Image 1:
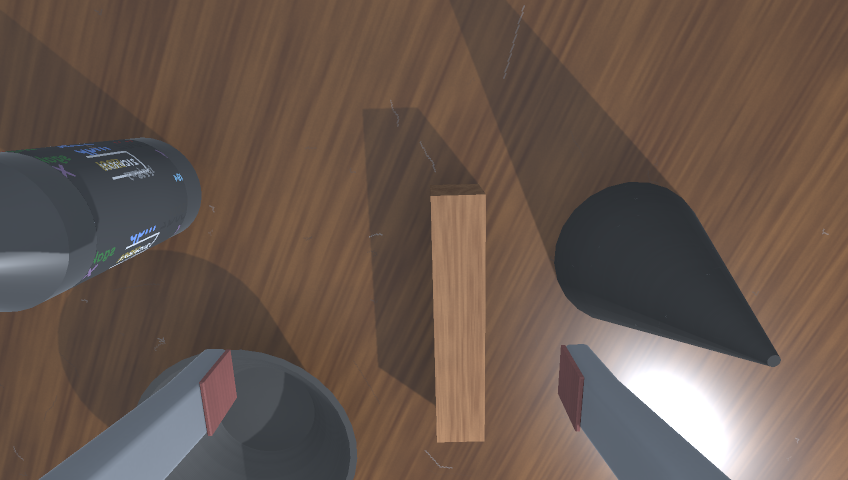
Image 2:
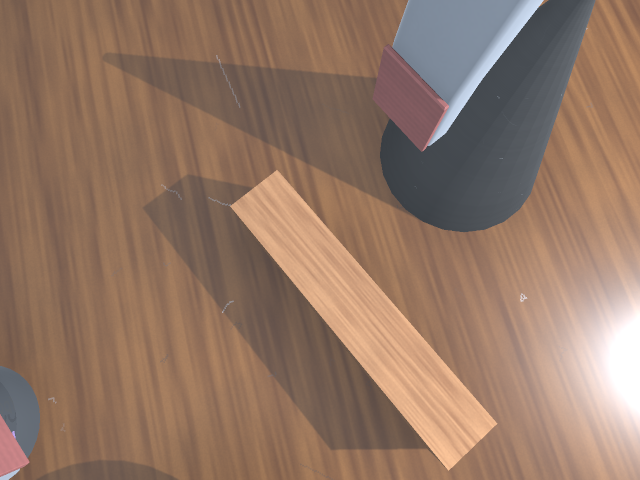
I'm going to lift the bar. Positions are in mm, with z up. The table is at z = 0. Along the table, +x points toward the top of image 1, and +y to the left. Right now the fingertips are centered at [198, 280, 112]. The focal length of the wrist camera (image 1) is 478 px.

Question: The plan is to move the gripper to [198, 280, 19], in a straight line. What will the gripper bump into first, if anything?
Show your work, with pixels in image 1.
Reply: Path of the gripper's tip: [396, 371] to [407, 270]
Height above the table: 112 mm to 19 mm
Nothing is in the way.
Answer: Nothing

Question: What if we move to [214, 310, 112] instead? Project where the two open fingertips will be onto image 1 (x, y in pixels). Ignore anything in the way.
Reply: [124, 326] and [458, 322]

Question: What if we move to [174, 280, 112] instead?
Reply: [242, 441] and [553, 437]

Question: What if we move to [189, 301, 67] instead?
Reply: [226, 334] and [471, 330]
